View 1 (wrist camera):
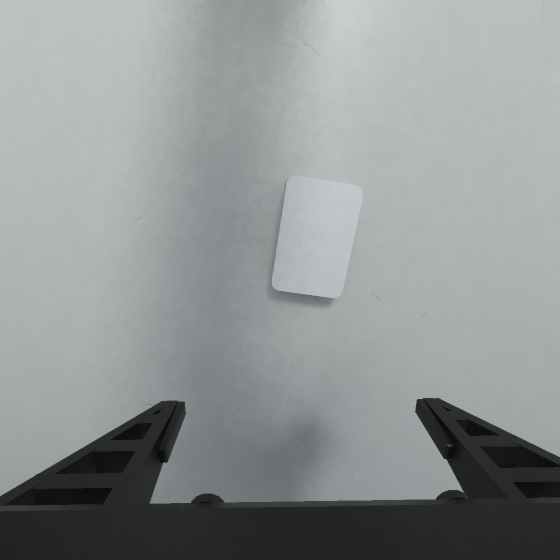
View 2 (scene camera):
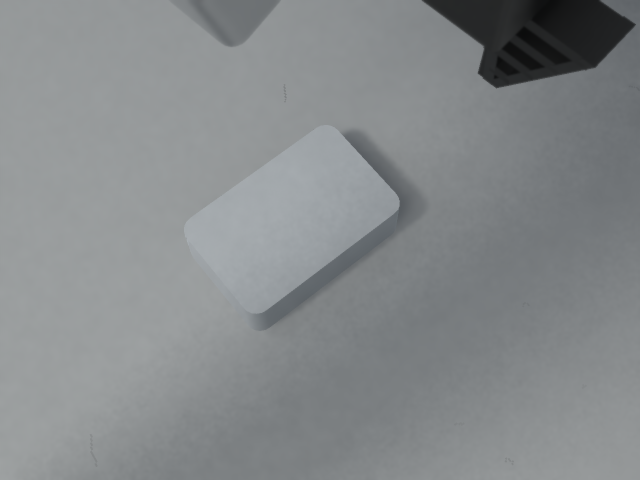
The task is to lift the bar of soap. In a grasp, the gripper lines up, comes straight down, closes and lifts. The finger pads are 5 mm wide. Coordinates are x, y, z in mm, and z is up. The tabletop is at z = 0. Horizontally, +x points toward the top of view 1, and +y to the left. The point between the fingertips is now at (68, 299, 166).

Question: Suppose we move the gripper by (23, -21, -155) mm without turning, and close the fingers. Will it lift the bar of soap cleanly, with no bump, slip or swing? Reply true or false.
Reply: true

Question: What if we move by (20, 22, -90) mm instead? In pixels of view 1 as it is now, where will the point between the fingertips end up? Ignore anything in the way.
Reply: (247, 265)

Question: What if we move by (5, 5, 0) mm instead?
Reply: (285, 392)

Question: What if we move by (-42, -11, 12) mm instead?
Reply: (338, 553)

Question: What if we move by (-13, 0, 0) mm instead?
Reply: (300, 442)

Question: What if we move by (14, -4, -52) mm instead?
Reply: (302, 300)

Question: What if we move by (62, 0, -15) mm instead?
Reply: (301, 185)

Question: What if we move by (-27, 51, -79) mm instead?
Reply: (195, 354)
